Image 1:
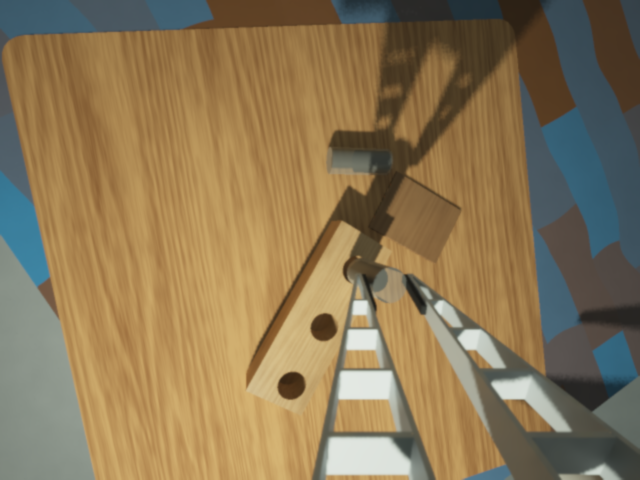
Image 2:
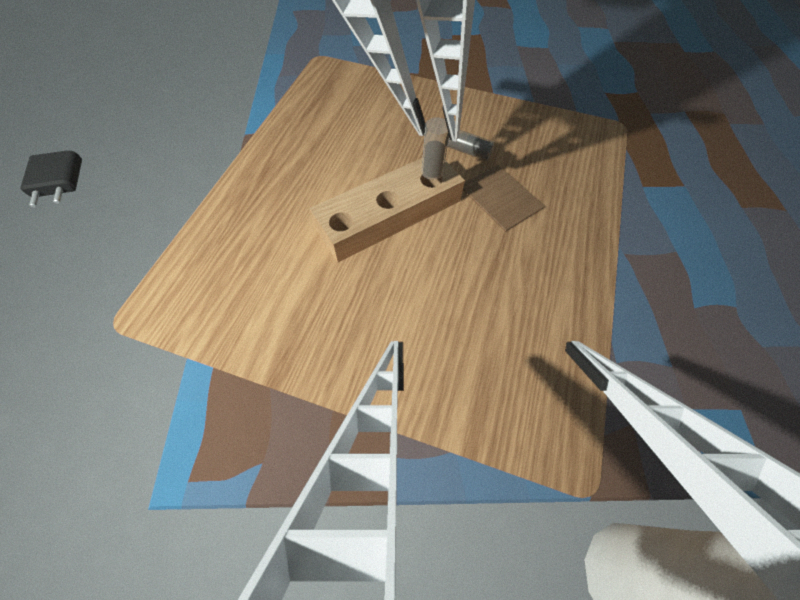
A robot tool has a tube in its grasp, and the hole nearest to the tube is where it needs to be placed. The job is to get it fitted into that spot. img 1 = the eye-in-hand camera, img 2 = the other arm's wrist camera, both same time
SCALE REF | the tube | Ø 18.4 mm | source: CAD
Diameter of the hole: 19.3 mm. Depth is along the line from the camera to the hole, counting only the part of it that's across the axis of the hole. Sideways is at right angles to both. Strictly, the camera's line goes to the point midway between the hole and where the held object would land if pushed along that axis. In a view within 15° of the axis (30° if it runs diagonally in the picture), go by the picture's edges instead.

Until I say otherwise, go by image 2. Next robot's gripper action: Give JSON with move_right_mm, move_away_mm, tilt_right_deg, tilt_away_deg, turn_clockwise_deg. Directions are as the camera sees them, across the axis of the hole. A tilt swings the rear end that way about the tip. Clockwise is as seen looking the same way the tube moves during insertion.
{"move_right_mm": 0.0, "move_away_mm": 0.0, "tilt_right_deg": 0, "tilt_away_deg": 0, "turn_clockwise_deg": 0}
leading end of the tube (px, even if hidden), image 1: (360, 271)
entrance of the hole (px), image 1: (356, 270)
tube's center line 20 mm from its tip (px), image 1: (371, 277)
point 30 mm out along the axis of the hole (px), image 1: (373, 278)
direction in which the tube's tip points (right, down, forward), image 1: [-0.20, -0.05, 0.98]
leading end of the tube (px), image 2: (432, 172)
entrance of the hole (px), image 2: (431, 179)
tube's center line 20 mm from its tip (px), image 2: (434, 152)
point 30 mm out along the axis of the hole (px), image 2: (434, 150)
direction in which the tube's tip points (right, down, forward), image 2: [-0.02, 0.46, 0.89]
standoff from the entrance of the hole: 7.7 mm
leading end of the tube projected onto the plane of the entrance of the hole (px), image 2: (431, 179)
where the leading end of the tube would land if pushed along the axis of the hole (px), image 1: (356, 270)

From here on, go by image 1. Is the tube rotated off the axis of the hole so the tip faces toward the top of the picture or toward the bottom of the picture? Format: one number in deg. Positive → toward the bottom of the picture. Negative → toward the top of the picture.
0
